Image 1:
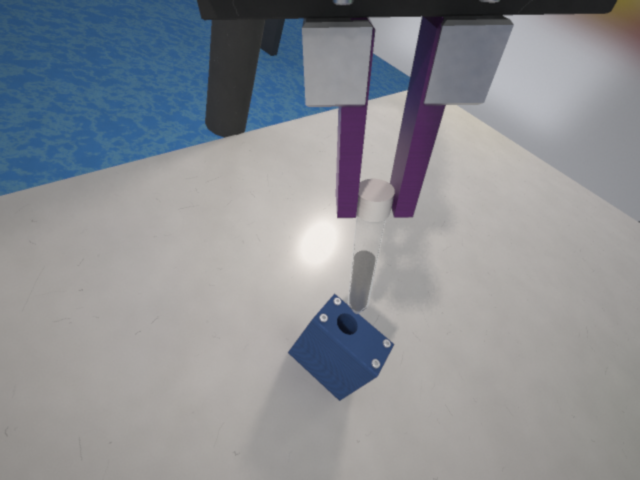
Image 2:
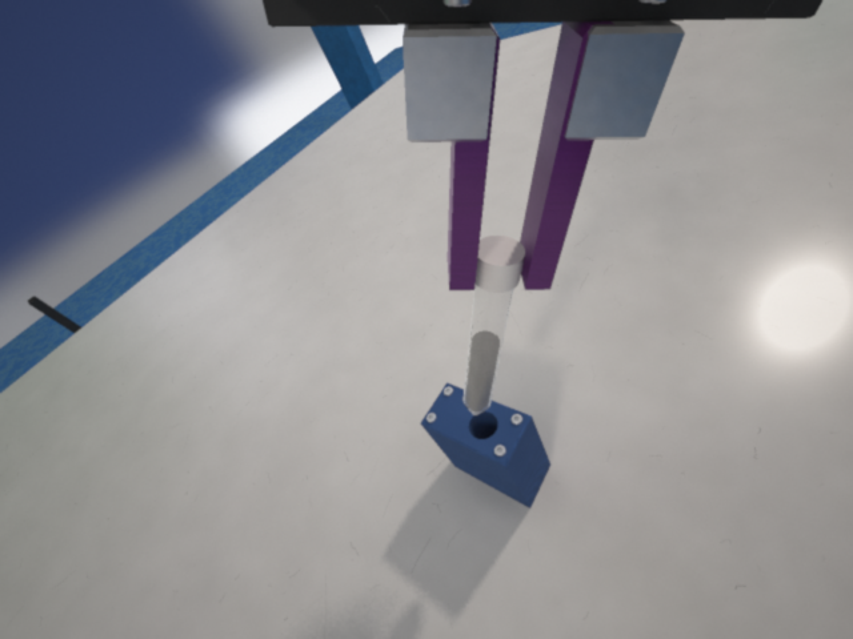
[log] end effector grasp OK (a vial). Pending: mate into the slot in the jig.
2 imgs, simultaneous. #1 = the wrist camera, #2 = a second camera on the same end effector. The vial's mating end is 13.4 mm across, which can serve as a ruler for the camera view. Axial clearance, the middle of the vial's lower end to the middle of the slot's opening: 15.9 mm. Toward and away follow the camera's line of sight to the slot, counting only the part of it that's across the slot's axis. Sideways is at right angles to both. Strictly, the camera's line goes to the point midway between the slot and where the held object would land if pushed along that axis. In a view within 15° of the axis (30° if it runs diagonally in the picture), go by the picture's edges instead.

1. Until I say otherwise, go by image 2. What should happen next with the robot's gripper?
Swing the vial's back end 19° left and 9° farther from the camera, pivoting on its tip. Move the vial 1.2 mm farther from the camera. Then push it straight in.
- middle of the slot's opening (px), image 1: (347, 323)
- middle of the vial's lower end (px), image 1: (356, 311)
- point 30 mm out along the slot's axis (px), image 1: (366, 303)
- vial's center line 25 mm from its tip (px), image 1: (359, 290)
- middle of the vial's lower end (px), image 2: (475, 412)
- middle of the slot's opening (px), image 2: (483, 425)
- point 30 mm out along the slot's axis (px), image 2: (466, 396)
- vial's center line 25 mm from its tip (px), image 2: (479, 384)
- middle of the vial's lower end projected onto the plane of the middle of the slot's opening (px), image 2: (483, 427)
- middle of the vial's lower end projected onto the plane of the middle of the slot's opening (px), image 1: (346, 322)
